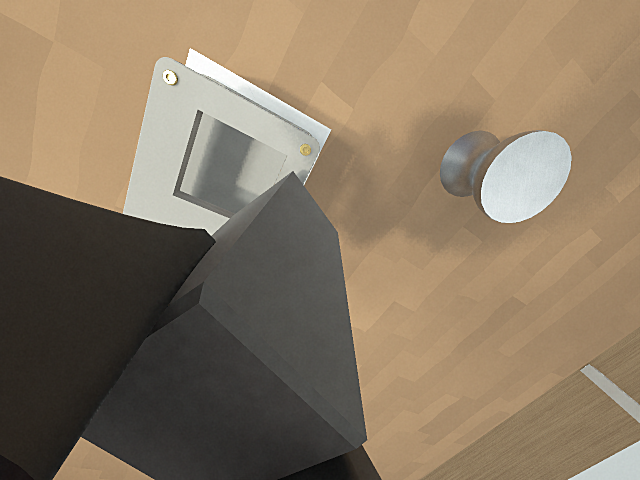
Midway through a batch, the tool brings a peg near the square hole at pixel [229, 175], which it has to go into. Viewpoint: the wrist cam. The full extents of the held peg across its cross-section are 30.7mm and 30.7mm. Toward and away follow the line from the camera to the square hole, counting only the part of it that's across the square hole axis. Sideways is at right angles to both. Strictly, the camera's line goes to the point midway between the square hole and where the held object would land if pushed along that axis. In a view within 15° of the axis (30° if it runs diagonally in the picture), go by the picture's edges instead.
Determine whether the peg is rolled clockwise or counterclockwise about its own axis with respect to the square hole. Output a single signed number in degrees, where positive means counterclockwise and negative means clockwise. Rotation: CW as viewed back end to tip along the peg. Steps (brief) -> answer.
Across its tip, its midline runs from (264, 195) to (306, 248)
Matched to the square hole, that would run from (255, 207) to (316, 237)
So it's rolled about 27° clockwise
=> -27
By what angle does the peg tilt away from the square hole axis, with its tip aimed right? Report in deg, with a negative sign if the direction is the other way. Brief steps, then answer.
Tip at (286, 222)
50 mm back along its center line: (258, 293)
If it were straight, that would be at (283, 301)
The difference has a component of 26.5 px left
At about 4.16 px/mm, that's 26.5 / 4.16 = 6.4 mm
Its back end leans asin(6.4 / 50) = 7° that way, so its tip points right
=> +7
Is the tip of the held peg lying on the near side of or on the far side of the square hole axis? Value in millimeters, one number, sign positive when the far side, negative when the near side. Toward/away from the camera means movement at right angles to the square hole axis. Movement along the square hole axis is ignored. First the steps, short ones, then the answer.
Tip at (286, 222), square hole at (229, 175)
Gap along the axis ≈ 6.8 mm
Pushed straight in, it lands at (287, 216)
Its miss has a component of 16.3 px to the far side
Scale that way ≈ 2.26 px/mm
Offset = 16.3 / 2.26 = 7.2 mm
=> +7.2
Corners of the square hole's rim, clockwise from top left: (197, 109), (287, 155), (254, 228), (172, 195)
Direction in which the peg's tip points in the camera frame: [0.01, -0.39, 0.92]
